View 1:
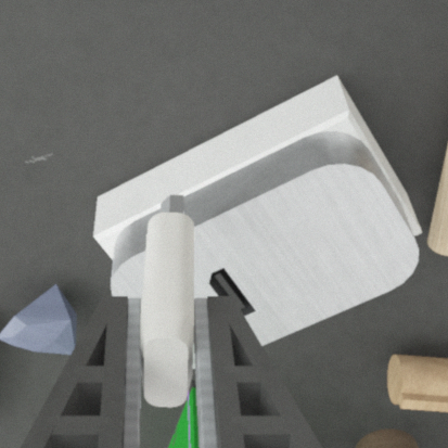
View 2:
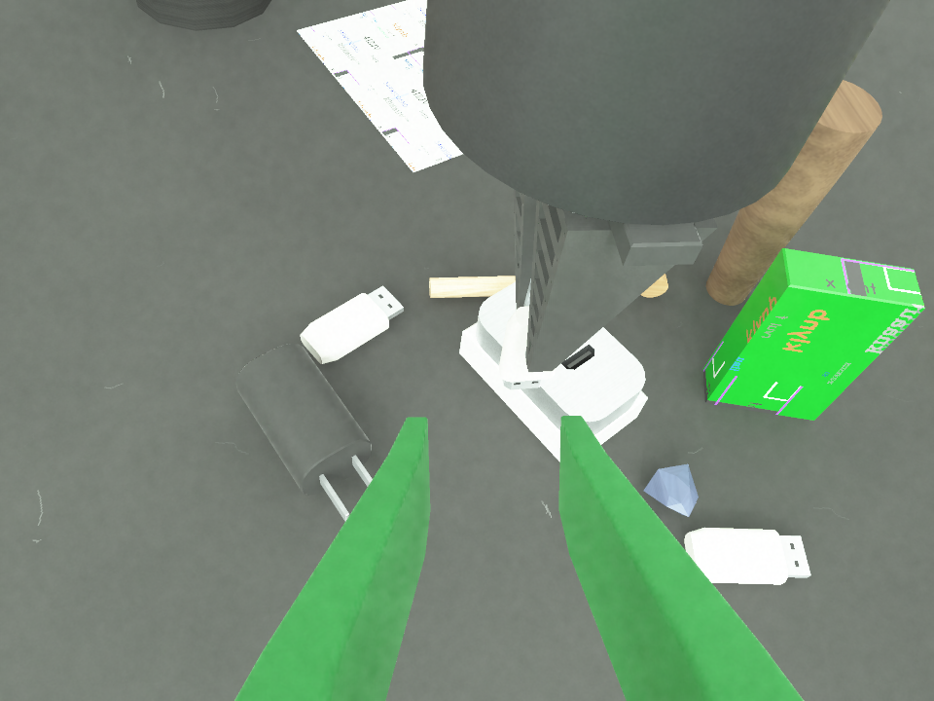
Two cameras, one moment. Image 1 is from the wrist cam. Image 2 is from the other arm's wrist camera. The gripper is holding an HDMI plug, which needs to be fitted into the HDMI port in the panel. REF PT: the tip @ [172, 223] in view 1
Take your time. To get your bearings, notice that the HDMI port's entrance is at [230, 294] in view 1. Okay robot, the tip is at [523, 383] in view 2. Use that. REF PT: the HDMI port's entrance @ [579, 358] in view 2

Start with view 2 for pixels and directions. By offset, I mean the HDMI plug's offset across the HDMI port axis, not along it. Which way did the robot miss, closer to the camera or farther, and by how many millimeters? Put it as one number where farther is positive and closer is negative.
-22.5 mm

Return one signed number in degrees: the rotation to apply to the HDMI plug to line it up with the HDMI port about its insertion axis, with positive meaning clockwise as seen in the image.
-32

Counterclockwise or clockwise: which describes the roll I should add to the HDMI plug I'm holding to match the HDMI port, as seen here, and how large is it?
Counterclockwise, 32°.

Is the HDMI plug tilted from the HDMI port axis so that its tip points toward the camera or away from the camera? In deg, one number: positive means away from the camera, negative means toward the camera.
3

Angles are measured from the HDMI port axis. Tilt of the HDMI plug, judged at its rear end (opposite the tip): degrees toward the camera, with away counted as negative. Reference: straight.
3°
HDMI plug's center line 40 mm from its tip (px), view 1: [165, 369]
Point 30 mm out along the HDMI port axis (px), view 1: [240, 402]
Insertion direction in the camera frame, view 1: [0.01, -0.49, 0.87]
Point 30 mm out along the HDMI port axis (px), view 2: [599, 308]
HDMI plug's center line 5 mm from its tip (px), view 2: [525, 376]
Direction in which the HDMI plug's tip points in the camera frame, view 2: [-0.06, 0.53, 0.85]
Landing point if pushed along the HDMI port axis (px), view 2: [520, 393]
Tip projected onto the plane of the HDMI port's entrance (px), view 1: [171, 203]

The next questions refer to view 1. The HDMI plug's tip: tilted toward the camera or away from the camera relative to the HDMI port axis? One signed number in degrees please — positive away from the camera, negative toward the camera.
2

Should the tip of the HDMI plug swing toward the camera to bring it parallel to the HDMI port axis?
Yes

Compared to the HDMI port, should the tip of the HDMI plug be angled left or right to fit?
Left.

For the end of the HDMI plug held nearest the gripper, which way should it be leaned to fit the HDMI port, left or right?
right
